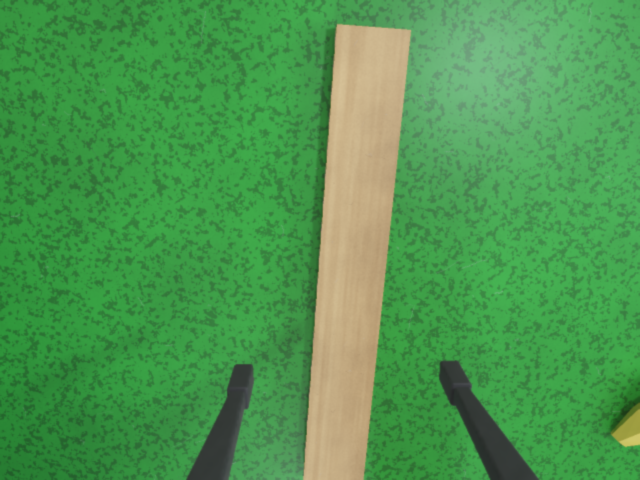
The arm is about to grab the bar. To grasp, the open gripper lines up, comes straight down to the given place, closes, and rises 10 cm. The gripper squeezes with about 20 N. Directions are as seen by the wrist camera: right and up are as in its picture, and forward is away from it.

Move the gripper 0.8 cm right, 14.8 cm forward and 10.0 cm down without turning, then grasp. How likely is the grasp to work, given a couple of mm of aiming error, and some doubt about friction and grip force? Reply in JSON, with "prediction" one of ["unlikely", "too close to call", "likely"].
{"prediction": "likely"}

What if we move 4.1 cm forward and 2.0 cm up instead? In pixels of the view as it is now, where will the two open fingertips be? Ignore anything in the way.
(265, 302) and (417, 300)

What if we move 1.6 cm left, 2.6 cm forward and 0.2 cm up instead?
(223, 353) and (385, 350)

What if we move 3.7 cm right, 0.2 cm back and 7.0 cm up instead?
(359, 174) and (546, 171)

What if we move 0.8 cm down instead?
(253, 396) and (439, 392)
